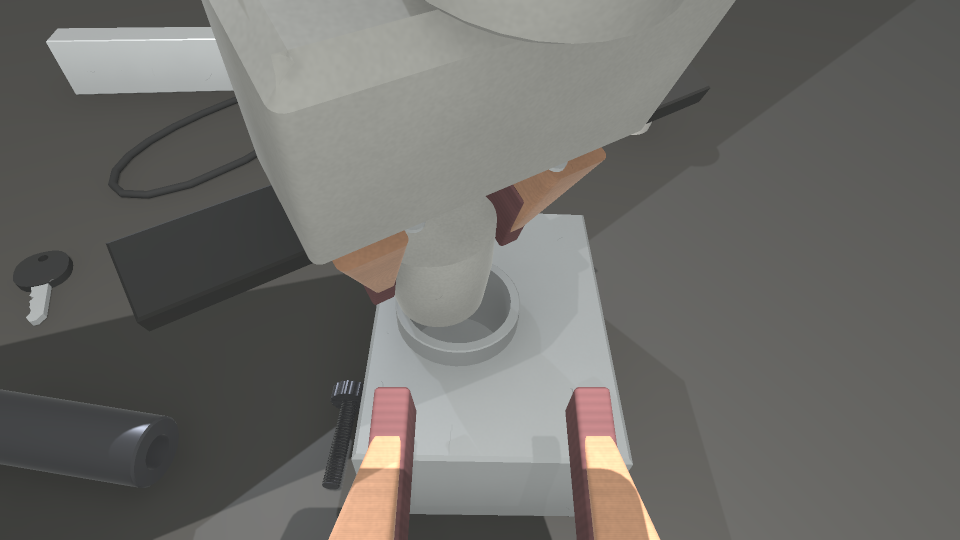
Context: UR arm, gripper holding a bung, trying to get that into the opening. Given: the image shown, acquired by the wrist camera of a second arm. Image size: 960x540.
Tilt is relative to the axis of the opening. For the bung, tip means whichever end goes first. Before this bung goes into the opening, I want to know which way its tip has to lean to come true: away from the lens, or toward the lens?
Toward the lens

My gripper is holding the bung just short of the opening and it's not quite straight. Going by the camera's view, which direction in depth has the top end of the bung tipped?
Toward the camera

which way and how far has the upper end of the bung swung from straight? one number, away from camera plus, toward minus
-1.7°

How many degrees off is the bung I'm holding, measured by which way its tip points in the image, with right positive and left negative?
3.1°

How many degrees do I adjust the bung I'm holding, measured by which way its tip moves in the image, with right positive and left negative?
-3.1°

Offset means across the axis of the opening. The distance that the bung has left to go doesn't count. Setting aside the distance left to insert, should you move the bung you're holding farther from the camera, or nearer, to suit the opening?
Nearer

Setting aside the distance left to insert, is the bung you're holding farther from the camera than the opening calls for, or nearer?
Farther

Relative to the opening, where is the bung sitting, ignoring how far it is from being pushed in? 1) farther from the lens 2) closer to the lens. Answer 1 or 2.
1

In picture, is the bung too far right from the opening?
No
